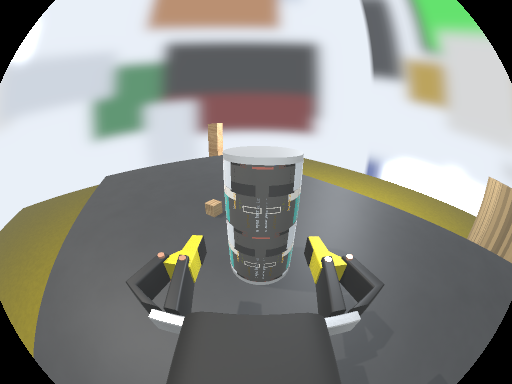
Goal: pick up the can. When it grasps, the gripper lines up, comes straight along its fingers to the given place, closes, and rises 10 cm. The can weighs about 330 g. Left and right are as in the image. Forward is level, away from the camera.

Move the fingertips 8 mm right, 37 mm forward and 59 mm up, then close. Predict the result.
It's held firmly, and lifts cleanly.

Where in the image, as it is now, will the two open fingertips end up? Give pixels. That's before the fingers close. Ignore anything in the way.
(219, 154) and (312, 156)

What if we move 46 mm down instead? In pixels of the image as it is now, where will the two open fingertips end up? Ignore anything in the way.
(213, 283) and (296, 283)

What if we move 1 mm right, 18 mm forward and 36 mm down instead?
(216, 261) and (296, 262)

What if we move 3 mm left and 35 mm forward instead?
(211, 220) and (292, 221)

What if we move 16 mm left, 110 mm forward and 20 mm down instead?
(216, 203) and (271, 204)
